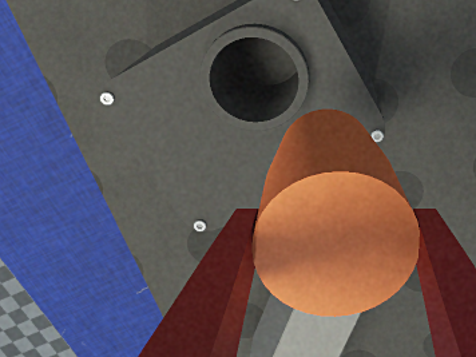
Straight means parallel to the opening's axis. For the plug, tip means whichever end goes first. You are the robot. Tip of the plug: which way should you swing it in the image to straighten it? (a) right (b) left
a

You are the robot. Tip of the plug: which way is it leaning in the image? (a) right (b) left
b

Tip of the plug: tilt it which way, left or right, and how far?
2.5° to the right

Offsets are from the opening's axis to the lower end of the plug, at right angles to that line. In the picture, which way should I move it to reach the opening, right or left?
left

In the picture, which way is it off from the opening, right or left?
right

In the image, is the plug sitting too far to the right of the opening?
Yes

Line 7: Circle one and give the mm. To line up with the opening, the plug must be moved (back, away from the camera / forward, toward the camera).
Forward, toward the camera, 1.6 mm
